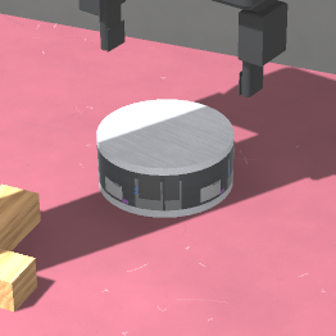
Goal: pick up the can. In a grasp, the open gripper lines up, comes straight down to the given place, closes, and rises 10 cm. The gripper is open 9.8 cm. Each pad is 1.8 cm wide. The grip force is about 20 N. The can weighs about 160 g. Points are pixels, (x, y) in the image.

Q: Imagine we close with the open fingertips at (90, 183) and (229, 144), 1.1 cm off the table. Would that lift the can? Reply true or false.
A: true
